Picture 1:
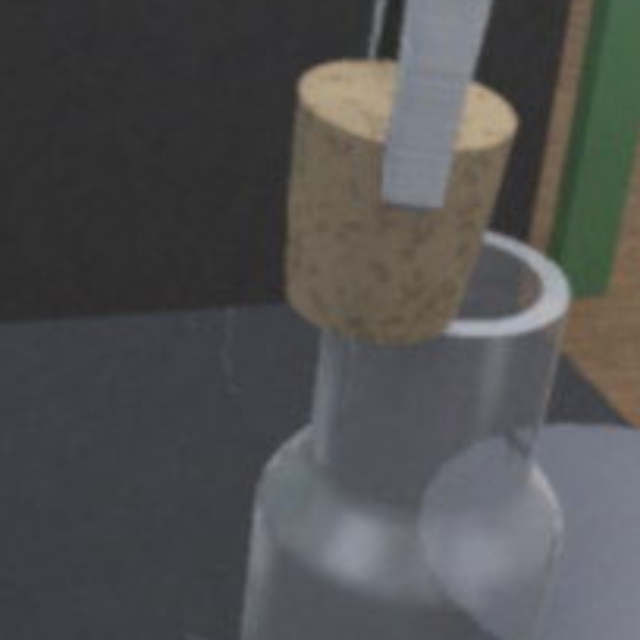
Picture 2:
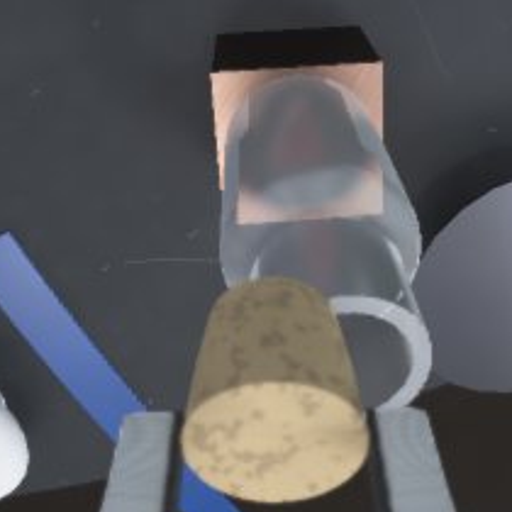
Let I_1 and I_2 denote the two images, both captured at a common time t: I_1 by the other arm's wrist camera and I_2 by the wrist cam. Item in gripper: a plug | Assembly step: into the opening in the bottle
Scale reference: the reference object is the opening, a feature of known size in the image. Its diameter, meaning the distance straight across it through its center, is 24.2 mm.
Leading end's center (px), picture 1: [371, 298]
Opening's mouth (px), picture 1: [451, 275]
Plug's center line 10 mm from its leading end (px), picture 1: [385, 224]
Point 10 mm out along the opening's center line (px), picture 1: [463, 205]
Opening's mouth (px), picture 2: [343, 368]
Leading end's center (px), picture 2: [272, 328]
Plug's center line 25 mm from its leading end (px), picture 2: [275, 444]
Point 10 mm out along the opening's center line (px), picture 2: [351, 407]
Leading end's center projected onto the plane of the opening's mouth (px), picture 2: [272, 320]
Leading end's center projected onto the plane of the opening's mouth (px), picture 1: [369, 313]
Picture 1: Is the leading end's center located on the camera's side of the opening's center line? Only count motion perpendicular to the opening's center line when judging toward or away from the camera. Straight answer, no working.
Yes
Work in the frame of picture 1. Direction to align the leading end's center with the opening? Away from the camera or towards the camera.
Away
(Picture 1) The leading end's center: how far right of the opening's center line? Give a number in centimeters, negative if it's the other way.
-0.94
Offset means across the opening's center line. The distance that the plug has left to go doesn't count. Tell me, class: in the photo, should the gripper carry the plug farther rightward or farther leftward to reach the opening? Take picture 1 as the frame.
It should carry it farther rightward.
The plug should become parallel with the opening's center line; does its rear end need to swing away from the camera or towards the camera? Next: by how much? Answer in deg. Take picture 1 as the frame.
Away, 1°
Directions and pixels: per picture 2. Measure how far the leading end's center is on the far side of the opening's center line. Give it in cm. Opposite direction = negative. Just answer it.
-1.25
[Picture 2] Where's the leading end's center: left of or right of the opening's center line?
Left
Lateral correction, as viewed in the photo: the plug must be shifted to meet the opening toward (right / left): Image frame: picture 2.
Right
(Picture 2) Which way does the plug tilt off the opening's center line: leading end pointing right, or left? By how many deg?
Right, 2°
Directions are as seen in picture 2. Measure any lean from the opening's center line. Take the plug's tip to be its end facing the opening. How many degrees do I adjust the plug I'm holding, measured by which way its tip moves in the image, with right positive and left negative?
-2°
